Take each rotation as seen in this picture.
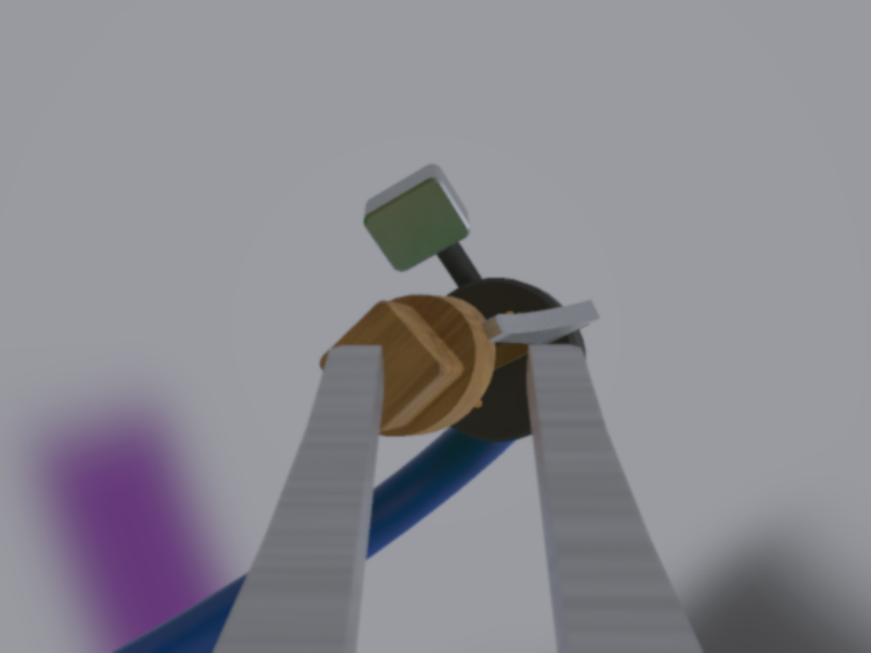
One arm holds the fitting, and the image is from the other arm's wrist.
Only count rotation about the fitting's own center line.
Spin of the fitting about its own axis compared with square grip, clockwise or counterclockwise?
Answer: Counterclockwise
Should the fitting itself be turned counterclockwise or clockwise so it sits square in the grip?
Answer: Clockwise
